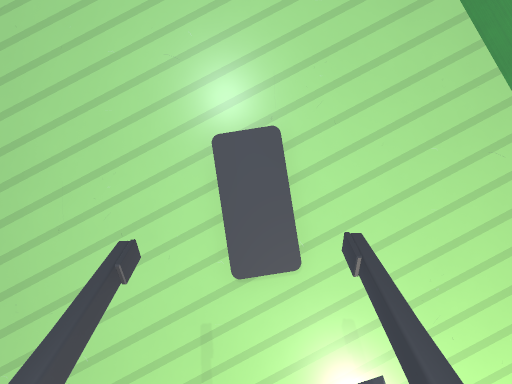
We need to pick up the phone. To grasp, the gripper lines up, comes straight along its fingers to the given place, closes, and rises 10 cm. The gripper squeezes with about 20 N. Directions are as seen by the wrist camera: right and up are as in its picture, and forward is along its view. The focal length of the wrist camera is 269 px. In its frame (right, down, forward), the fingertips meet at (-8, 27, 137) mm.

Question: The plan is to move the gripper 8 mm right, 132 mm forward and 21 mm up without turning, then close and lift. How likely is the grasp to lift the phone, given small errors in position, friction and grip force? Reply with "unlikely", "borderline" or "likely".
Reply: likely

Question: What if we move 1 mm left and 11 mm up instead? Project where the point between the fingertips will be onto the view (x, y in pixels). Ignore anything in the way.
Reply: (237, 223)

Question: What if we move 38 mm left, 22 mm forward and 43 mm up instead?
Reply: (177, 164)

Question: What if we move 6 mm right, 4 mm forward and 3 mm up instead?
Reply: (253, 237)

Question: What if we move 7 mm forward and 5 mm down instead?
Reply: (241, 252)

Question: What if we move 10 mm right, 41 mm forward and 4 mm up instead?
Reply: (258, 226)

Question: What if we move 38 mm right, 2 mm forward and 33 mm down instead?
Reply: (314, 308)

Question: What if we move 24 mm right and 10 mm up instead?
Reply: (288, 224)

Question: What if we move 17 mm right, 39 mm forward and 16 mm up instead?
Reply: (269, 207)
